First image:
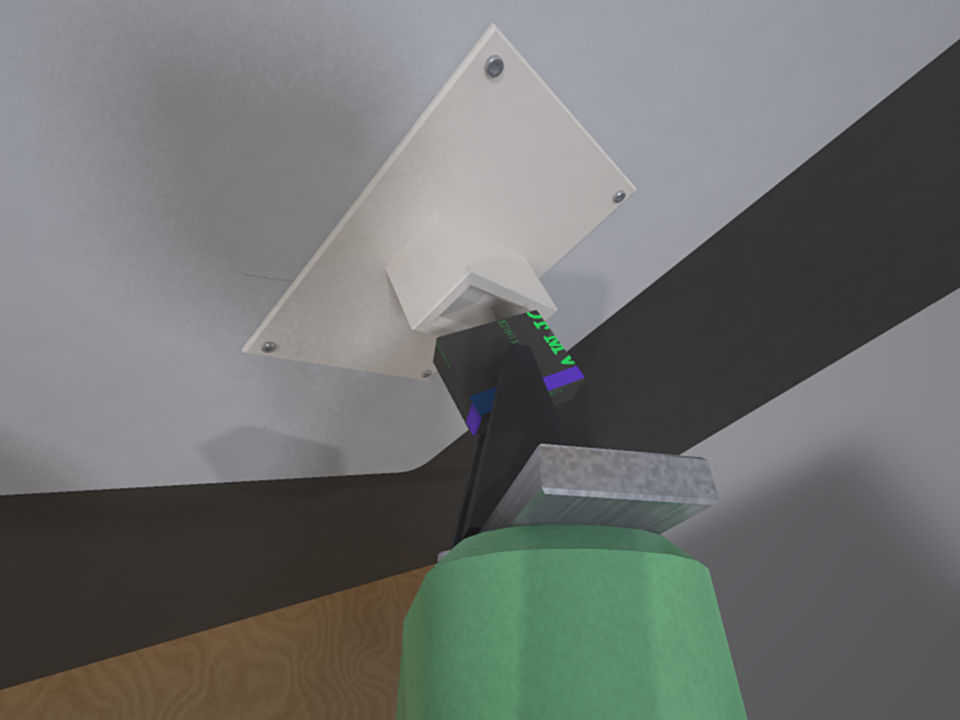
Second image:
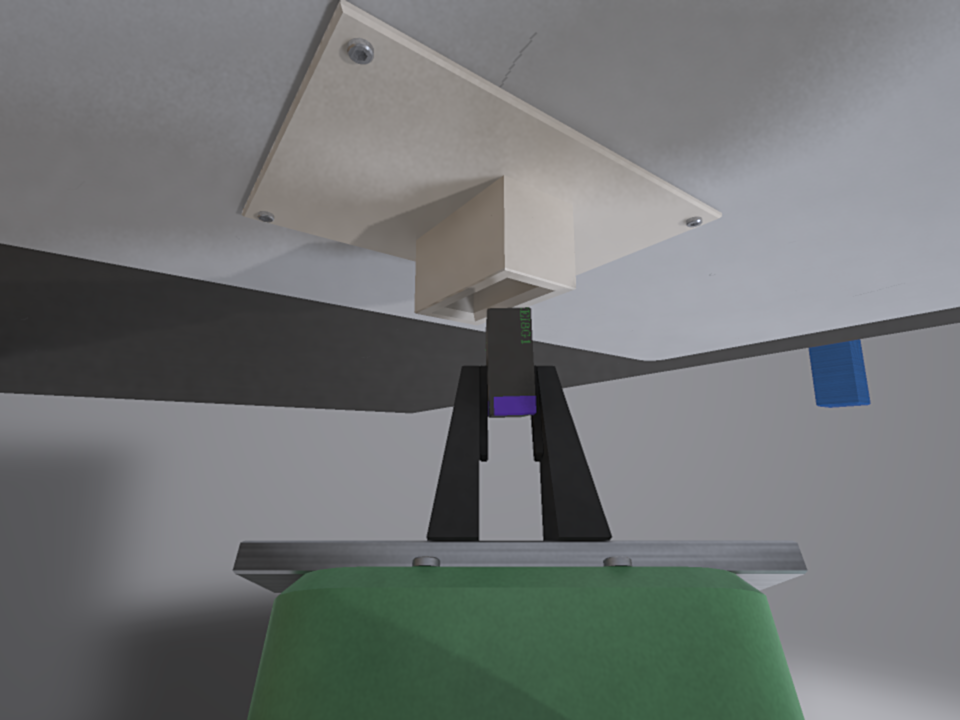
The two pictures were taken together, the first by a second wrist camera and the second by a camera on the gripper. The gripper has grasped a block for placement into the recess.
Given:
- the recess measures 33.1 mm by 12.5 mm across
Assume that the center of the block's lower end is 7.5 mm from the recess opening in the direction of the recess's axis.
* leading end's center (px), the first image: (484, 334)
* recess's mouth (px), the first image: (491, 319)
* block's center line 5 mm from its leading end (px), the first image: (493, 347)
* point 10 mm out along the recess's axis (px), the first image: (505, 345)
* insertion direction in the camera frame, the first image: [-0.40, -0.79, 0.46]
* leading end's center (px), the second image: (505, 321)
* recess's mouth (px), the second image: (488, 302)
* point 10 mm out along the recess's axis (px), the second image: (488, 336)
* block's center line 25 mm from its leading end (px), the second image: (508, 414)
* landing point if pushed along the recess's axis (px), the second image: (505, 295)
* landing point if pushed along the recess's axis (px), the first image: (474, 314)

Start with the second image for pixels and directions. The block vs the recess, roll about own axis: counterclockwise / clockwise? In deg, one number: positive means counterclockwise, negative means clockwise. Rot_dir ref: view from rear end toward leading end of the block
+35.9

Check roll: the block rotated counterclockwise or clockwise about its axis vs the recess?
counterclockwise

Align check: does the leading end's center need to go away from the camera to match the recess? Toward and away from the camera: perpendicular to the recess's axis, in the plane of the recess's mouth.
yes

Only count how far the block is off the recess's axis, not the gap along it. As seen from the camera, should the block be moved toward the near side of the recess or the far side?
far

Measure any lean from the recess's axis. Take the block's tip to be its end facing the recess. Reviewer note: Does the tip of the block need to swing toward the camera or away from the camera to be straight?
The tip needs to swing 3.2° away from the camera.
